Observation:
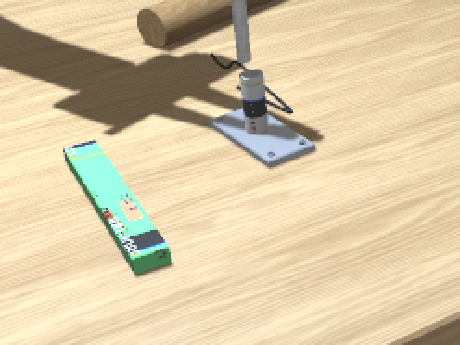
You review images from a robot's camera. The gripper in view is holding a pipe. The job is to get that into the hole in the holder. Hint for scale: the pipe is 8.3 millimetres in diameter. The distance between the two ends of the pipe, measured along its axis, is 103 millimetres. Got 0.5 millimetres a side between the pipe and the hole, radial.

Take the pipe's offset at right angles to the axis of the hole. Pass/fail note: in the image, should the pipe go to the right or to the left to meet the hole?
To the right
